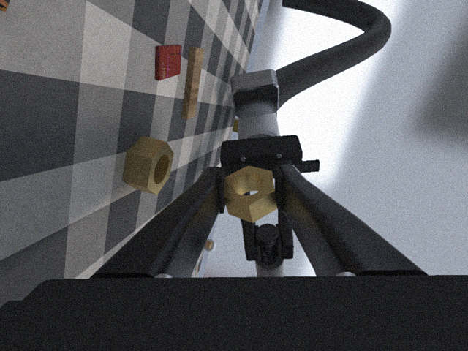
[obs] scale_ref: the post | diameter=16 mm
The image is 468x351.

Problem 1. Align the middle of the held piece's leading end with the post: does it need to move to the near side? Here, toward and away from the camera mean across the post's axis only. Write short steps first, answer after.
Leading end at (252, 201), post at (267, 231)
Gap along the axis ≈ 46.7 mm
Pushed straight on, it lands at (257, 249)
Its miss has a component of 17.3 px to the near side
Scale that way ≈ 1.25 px/mm
Offset = 17.3 / 1.25 = 13.8 mm
=> no
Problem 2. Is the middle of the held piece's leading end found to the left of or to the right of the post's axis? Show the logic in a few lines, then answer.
Leading end at (252, 201), post at (267, 231)
Gap along the axis ≈ 46.7 mm
Pushed straight on, it lands at (257, 249)
Its miss has a component of 11.2 px left
Scale that way ≈ 1.47 px/mm
Offset = 11.2 / 1.47 = 7.6 mm
=> left
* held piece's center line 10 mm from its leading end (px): (249, 188)
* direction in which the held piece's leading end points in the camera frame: [0.19, 0.75, 0.63]
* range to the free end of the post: 18.5 cm
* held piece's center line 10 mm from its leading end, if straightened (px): (250, 188)
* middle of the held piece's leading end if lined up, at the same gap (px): (264, 183)
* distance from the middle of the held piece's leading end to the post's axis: 15.7 mm
